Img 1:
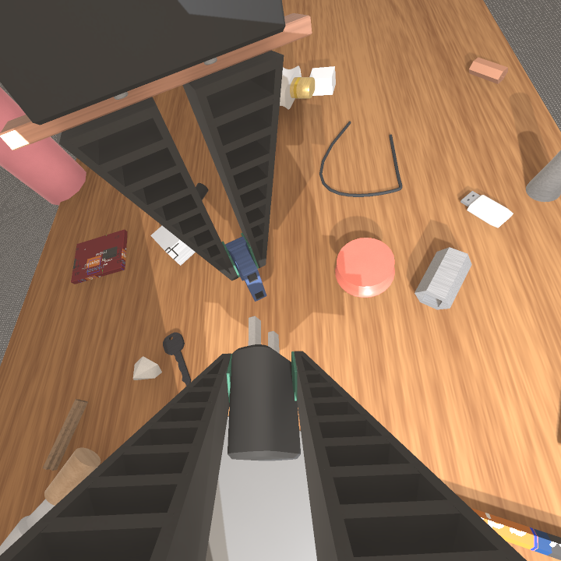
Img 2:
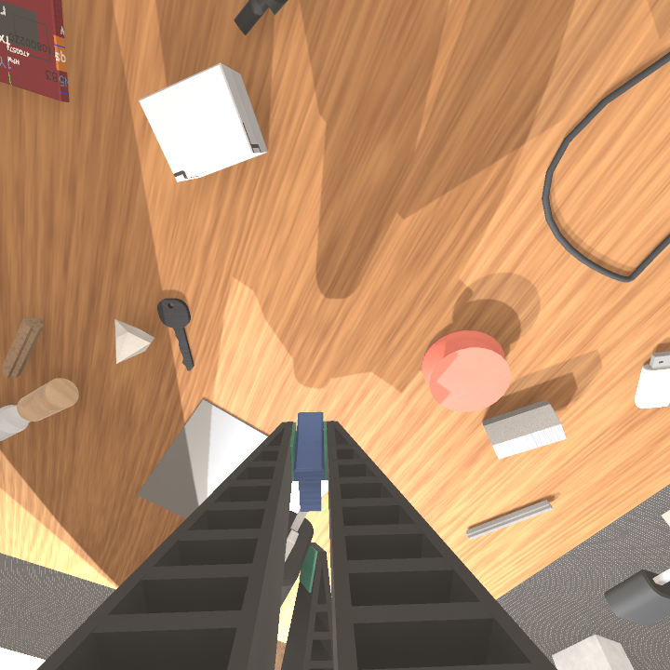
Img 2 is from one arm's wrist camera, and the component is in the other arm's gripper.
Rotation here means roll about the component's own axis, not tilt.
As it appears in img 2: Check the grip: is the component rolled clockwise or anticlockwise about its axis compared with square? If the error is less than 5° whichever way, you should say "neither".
clockwise
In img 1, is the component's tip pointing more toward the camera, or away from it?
away
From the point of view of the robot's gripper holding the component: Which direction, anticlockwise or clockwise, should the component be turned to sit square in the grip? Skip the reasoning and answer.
clockwise
